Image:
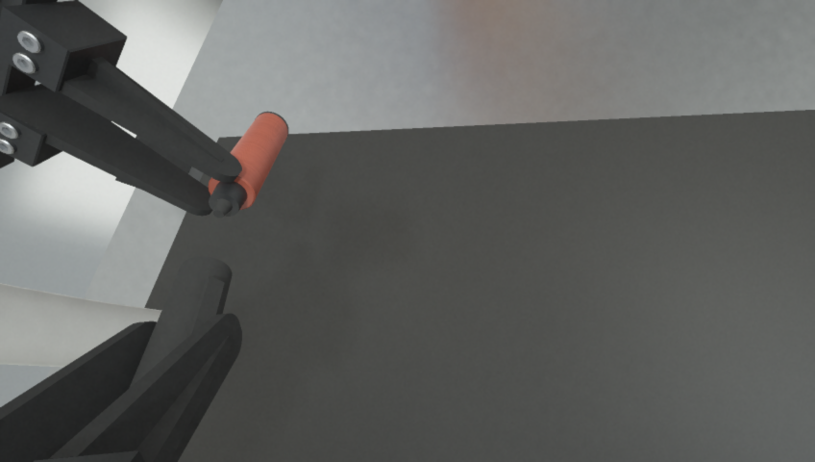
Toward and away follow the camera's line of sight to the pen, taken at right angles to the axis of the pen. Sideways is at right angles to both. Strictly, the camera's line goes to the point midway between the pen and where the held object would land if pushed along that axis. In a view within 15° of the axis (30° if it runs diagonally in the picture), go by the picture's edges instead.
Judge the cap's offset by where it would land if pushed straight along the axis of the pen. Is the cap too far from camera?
Yes
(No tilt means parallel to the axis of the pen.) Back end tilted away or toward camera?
toward
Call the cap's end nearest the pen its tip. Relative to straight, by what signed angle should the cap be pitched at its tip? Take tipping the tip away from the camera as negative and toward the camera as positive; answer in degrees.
+5.6°
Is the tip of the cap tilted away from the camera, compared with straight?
Yes
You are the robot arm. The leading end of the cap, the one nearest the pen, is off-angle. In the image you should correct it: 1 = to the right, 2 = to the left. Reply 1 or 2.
1
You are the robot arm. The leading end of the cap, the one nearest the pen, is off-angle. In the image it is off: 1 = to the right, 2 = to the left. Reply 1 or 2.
2
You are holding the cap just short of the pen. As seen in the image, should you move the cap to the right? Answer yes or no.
No
